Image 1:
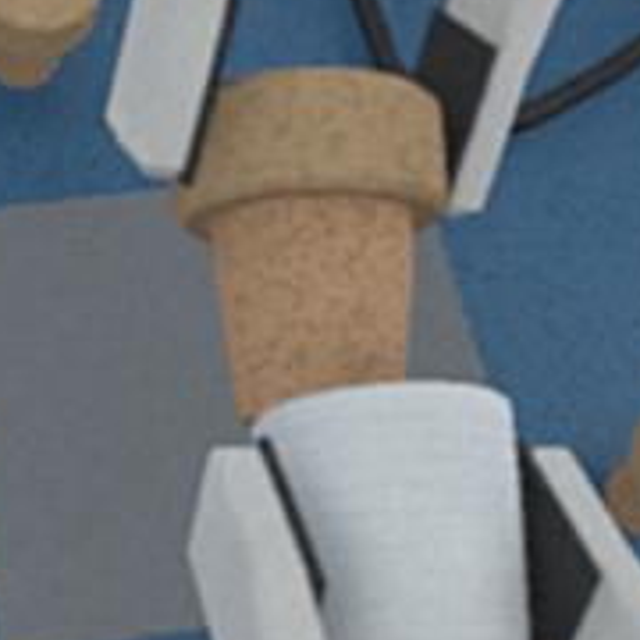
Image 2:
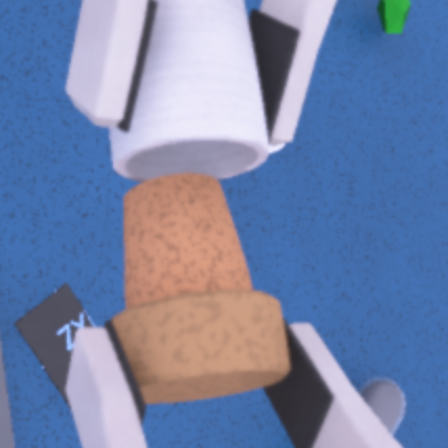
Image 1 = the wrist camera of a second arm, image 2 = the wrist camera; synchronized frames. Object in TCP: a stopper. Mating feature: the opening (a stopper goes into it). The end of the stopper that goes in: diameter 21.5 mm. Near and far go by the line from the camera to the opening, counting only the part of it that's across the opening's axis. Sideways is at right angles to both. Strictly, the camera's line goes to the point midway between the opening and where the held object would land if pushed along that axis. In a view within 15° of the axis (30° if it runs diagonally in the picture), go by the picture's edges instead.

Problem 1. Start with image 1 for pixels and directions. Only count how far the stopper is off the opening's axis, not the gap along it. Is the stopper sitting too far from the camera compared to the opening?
Yes
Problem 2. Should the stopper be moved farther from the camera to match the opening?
No
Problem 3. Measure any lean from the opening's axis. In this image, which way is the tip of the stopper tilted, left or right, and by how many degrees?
Left, 3 degrees
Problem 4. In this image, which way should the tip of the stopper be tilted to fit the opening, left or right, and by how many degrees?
Right, 3 degrees
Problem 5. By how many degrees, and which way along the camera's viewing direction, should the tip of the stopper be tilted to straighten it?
7° toward the camera
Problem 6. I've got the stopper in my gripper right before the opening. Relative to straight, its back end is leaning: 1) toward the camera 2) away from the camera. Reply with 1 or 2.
1
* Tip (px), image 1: [319, 420]
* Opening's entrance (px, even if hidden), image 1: [381, 415]
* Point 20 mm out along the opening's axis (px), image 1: [362, 224]
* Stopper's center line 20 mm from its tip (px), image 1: [312, 234]
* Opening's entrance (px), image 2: [191, 162]
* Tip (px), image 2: [171, 194]
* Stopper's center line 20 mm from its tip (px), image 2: [190, 305]
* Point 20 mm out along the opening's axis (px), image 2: [203, 285]
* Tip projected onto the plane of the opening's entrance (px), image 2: [170, 181]
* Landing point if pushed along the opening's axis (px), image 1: [321, 440]
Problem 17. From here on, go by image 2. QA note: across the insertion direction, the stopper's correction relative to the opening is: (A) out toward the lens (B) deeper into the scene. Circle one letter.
A
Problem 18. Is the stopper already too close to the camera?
No
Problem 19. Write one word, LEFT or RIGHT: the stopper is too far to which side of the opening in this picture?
LEFT
